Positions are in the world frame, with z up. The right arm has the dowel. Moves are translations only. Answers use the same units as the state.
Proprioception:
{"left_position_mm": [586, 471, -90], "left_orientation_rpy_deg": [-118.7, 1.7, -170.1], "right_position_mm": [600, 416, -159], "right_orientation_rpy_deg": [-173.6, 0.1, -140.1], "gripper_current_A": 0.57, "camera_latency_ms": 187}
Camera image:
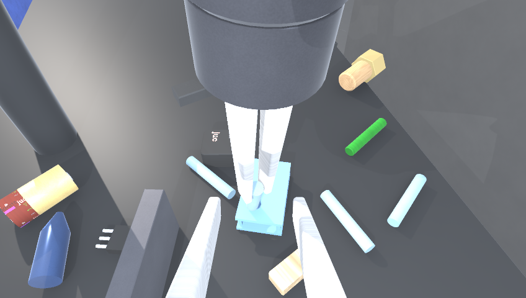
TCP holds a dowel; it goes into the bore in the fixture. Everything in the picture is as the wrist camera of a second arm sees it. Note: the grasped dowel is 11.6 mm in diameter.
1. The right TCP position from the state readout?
[600, 416, -159]

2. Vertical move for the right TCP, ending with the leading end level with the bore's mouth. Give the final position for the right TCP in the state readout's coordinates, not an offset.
[600, 416, -161]
